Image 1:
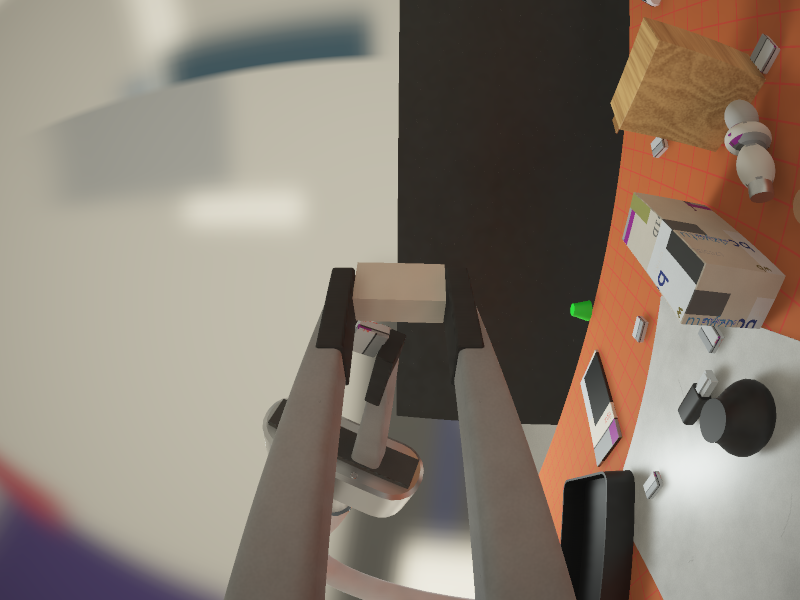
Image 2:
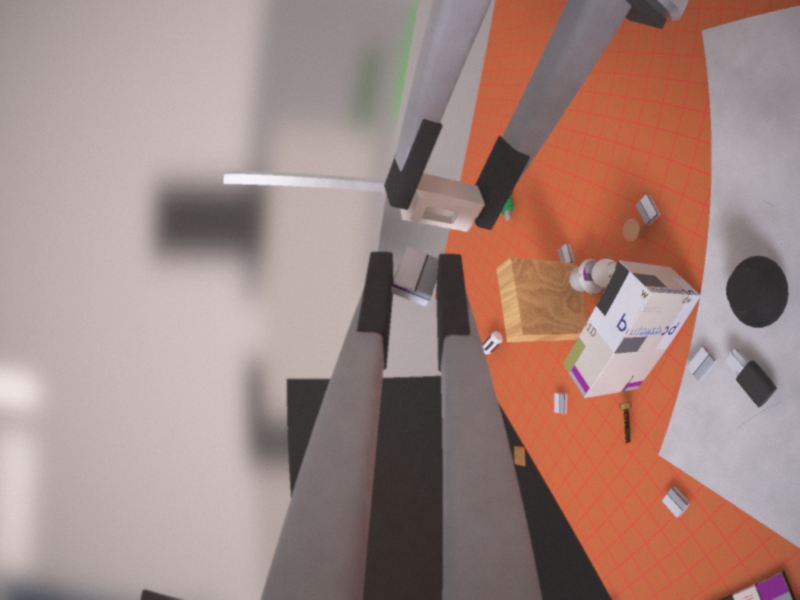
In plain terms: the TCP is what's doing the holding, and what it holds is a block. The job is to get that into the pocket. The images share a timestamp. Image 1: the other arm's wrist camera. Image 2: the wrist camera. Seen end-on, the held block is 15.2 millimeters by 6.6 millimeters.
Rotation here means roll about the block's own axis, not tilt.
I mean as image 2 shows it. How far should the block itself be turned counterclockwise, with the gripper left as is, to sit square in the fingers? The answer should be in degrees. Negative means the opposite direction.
+15

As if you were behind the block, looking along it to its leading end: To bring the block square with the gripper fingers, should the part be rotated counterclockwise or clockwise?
Counterclockwise
